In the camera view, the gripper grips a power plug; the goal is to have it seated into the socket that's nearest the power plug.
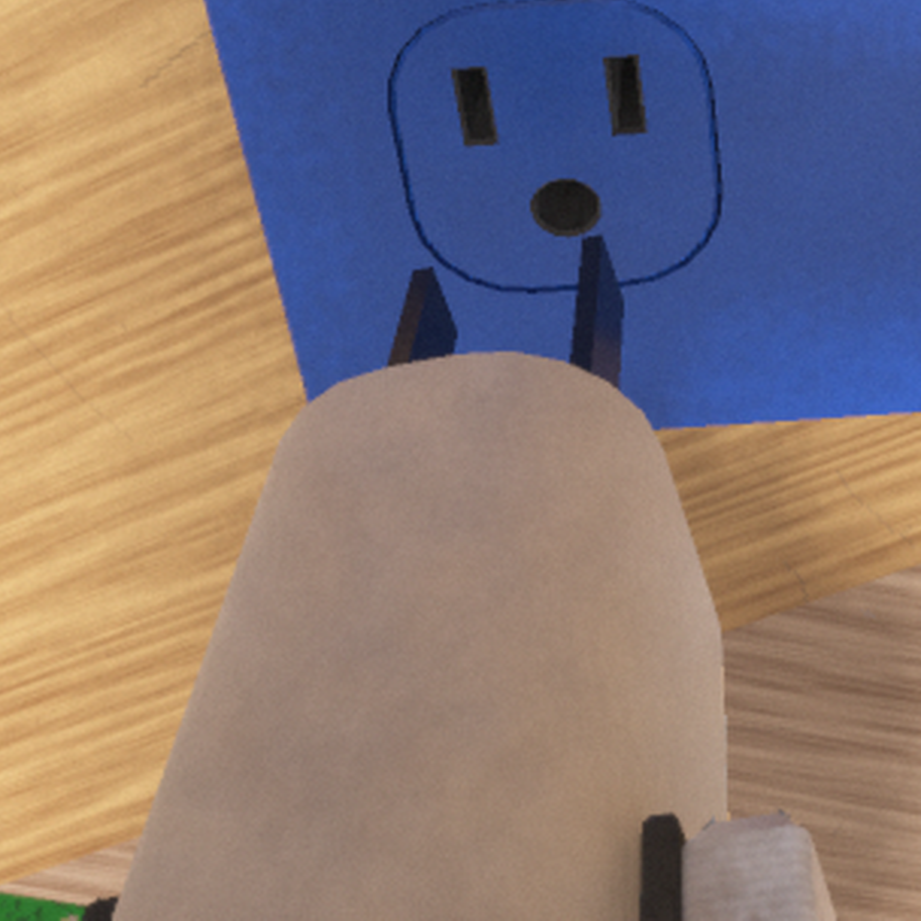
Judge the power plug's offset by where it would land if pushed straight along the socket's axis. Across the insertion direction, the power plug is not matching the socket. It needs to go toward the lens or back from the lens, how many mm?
Toward the lens, 4.2 mm.

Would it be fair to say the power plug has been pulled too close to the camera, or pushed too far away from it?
pushed

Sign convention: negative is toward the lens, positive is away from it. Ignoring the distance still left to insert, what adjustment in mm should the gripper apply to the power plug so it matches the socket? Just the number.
-4.2

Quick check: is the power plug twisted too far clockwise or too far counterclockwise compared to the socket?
counterclockwise
